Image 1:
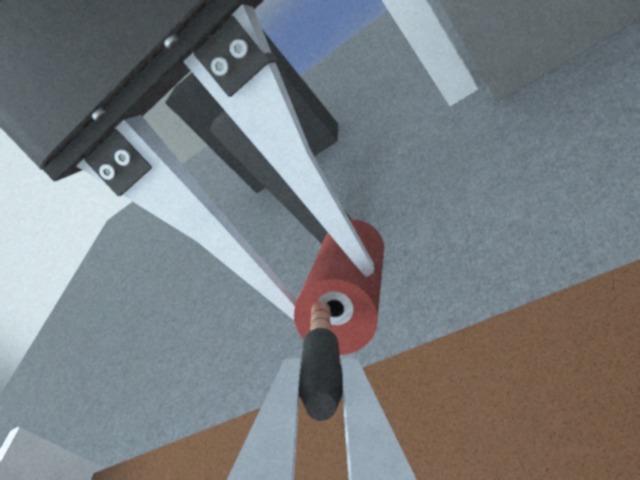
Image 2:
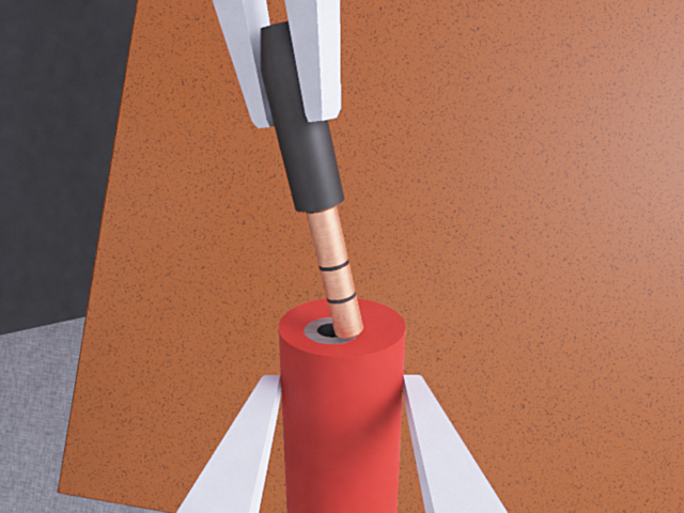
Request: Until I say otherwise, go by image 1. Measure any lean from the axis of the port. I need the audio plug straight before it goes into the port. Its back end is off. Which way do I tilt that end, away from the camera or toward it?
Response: Away from the camera.
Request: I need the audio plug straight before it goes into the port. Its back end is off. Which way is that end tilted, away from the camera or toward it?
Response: Toward the camera.
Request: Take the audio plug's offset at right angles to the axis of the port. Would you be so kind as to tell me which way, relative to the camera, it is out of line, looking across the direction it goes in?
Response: Away from the camera
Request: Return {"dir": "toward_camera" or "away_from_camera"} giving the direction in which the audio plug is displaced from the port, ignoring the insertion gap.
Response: {"dir": "away_from_camera"}
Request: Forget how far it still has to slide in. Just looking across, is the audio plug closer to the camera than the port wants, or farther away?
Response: farther away
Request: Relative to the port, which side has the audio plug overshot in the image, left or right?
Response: Left
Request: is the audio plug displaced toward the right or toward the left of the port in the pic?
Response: toward the left
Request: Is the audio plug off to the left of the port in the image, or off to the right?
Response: It's off to the left.
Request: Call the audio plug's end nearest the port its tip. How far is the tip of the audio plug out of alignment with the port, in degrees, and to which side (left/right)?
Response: 6 degrees, left
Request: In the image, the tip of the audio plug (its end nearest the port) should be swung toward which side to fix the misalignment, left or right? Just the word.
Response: right
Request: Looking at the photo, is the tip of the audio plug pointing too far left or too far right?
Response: It's pointing too far left.
